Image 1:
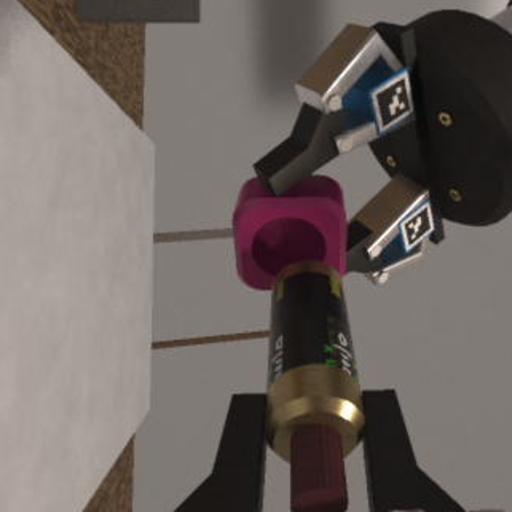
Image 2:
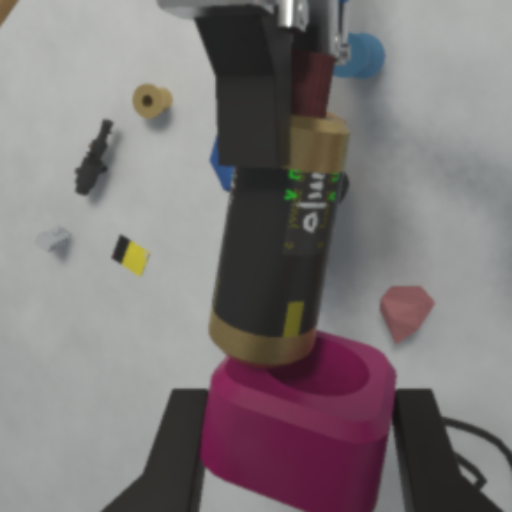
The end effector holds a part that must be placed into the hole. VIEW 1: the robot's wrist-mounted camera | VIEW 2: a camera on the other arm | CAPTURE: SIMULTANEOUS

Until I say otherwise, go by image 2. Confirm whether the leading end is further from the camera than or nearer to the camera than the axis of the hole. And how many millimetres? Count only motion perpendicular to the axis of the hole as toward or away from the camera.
Nearer, 3 mm
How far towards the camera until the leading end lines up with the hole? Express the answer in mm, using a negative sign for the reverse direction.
-3
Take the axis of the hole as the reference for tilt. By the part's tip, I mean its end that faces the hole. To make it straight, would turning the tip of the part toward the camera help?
Yes
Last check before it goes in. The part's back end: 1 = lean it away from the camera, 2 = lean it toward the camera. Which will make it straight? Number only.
1
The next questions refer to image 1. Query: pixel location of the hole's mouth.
(288, 249)
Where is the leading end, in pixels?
(307, 284)
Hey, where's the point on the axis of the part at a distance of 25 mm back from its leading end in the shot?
(311, 352)
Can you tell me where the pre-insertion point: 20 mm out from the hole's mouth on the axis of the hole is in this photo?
(286, 297)
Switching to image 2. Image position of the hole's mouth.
(314, 362)
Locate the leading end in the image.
(259, 342)
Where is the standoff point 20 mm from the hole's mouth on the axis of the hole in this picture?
(330, 267)
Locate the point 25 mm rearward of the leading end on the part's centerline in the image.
(280, 221)
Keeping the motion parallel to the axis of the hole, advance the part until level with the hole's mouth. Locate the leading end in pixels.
(257, 359)
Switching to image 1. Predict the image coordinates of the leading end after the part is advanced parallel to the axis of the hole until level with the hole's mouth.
(307, 277)
